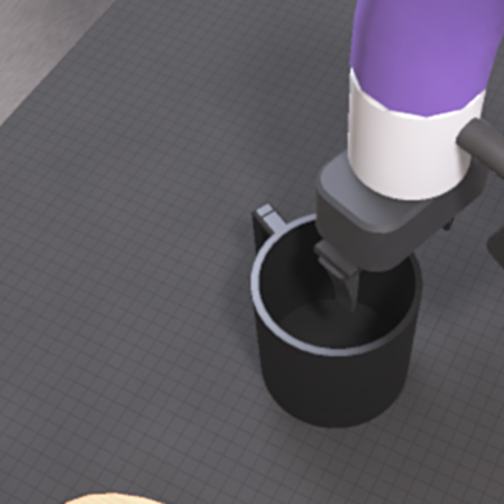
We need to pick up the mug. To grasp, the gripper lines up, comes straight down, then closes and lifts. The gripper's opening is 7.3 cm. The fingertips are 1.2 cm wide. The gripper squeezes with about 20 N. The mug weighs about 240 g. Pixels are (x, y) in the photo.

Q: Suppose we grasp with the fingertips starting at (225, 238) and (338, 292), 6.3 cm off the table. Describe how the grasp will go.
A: It's held firmly, and lifts cleanly.
